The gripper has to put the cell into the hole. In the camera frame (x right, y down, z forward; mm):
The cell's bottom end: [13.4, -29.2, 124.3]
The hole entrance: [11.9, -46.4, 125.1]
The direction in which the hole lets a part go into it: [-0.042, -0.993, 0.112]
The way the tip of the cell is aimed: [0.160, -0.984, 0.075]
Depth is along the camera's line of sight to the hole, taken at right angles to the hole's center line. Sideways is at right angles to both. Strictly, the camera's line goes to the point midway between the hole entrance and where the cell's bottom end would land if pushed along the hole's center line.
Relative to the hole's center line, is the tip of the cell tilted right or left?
right
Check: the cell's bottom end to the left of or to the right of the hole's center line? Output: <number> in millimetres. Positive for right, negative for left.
1
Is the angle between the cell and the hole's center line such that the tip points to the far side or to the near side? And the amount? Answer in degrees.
0.7° to the near side
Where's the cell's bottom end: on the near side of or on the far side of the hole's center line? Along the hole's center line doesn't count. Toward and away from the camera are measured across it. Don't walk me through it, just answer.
far side
